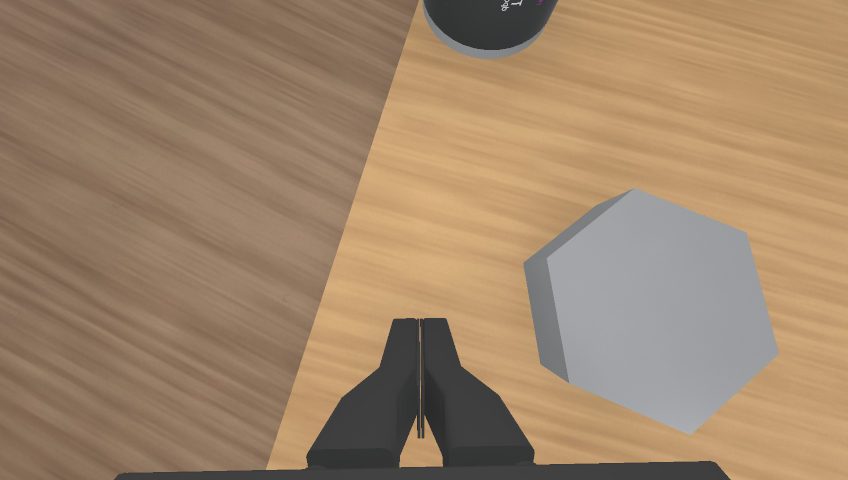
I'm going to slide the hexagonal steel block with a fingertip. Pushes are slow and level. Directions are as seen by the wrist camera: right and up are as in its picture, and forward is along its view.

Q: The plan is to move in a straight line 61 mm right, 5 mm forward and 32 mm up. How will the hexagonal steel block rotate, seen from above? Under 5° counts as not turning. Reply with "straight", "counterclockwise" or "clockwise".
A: clockwise

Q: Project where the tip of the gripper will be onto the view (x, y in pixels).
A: (601, 240)

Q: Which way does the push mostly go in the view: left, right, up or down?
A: right

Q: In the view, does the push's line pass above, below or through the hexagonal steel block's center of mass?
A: Above it

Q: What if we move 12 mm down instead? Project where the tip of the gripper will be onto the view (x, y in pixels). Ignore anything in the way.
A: (420, 379)

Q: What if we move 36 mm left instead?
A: (306, 341)

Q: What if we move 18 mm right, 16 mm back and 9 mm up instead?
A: (485, 327)
